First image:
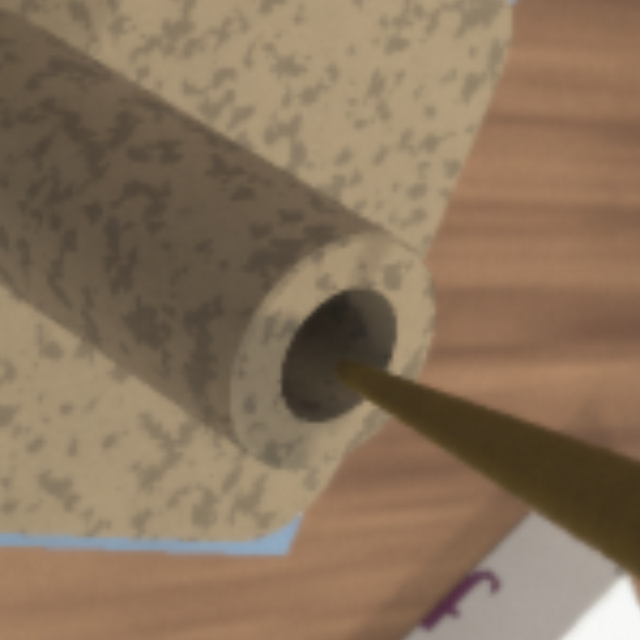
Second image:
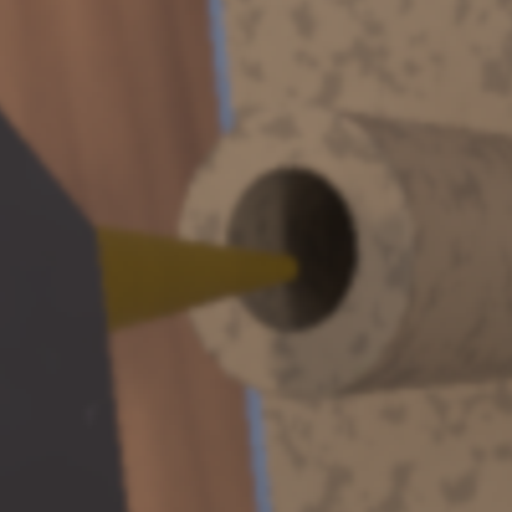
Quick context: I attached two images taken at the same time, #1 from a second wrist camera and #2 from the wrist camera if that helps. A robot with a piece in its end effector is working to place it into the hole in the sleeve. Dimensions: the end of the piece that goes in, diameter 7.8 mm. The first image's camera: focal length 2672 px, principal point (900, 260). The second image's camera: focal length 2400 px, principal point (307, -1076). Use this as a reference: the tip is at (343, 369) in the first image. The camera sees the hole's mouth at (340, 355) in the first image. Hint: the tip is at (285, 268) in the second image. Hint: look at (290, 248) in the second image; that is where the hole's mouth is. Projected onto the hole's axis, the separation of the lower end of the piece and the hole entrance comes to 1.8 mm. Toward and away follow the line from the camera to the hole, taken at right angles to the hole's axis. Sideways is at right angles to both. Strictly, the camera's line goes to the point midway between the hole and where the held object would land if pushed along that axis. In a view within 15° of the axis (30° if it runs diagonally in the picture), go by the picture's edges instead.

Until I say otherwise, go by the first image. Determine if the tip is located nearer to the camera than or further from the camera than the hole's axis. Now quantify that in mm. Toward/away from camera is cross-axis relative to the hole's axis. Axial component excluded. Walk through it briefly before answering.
The first image: tip at (343, 369), hole at (340, 355)
The second image: tip at (285, 268), hole at (290, 248)
Let g be the gap along the axis, d the offset away from the first image's camera, and s the offset downward in the first image
s ≈ 0.6 mm
In the first image it looks 0.7 mm out along the axis: 0.76 g + 0.65 d = 0.7
In the second image it looks 1.2 mm across the axis (down is positive): -0.99 d + 0.14 s = 1.2
Solving: g = 1.9 mm, d = -1.1 mm
Answer: 1.1 mm nearer
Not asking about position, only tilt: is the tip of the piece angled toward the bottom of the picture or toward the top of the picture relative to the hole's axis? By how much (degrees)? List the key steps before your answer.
Tip at (343, 369)
20 mm back along its center line: (567, 480)
If it were straight, that would be at (560, 507)
The difference has a component of 26.6 px toward the top of the picture
At about 16.8 px/mm, that's 26.6 / 16.8 = 1.6 mm
Its rear end leans asin(1.6 / 20) = 5° that way, so its tip points toward the bottom of the picture
Answer: 5° down
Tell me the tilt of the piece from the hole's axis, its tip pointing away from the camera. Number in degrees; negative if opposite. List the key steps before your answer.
If it were straight, the piece would be seen about 50° from end-on
It's seen about 48° from end-on
Its rear end leans 50 - 48 = 2° nearer to the camera, so its tip points further from the camera
Answer: 2
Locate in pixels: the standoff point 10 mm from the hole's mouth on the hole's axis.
(443, 421)
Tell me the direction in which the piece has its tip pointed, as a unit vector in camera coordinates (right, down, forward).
[-0.78, -0.31, 0.54]
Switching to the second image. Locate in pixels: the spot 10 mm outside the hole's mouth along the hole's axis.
(225, 246)
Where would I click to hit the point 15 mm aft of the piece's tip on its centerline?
(163, 276)
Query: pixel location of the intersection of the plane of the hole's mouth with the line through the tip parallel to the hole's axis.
(297, 268)
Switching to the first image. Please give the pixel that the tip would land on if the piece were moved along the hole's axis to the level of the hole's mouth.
(325, 357)
